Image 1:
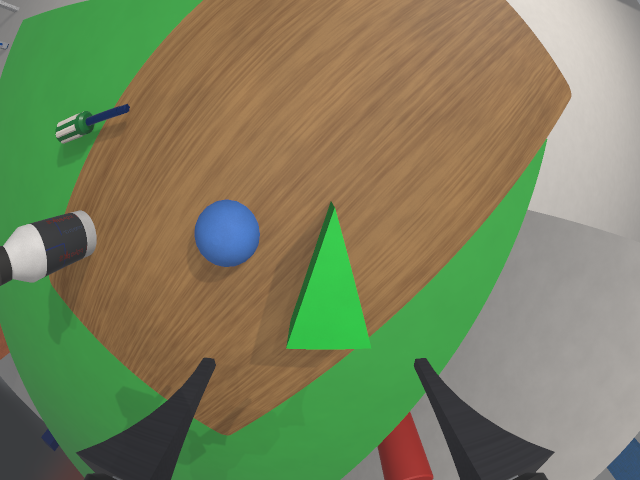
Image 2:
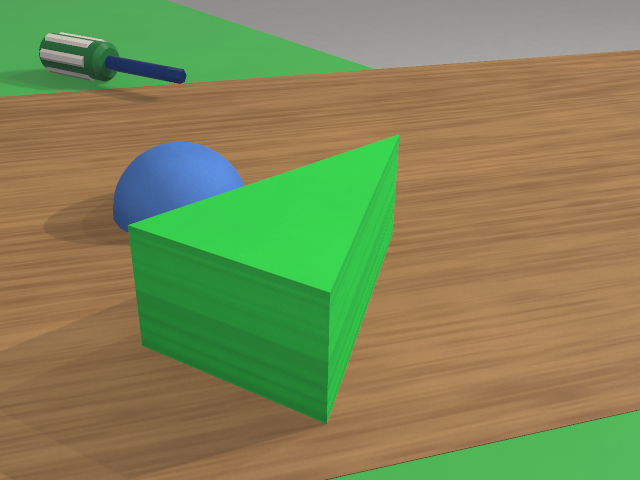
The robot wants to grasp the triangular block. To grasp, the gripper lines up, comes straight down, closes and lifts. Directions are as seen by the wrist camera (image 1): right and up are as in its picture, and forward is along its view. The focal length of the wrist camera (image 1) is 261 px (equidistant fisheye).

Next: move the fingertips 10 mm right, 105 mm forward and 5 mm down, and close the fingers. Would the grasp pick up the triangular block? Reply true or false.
true

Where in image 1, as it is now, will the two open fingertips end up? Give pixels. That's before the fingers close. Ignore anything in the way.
(274, 313) and (383, 312)

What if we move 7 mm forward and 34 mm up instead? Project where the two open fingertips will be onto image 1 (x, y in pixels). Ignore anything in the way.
(214, 287) and (414, 287)

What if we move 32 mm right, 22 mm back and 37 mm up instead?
(270, 298) and (508, 288)

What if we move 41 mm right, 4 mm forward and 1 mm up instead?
(303, 362) and (482, 345)

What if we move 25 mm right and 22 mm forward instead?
(275, 347) and (442, 340)

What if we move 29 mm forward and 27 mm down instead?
(238, 381) and (393, 381)

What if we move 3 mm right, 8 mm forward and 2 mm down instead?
(228, 359) and (415, 358)

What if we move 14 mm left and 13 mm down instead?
(192, 380) and (383, 387)

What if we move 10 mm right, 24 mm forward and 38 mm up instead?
(245, 275) and (421, 275)
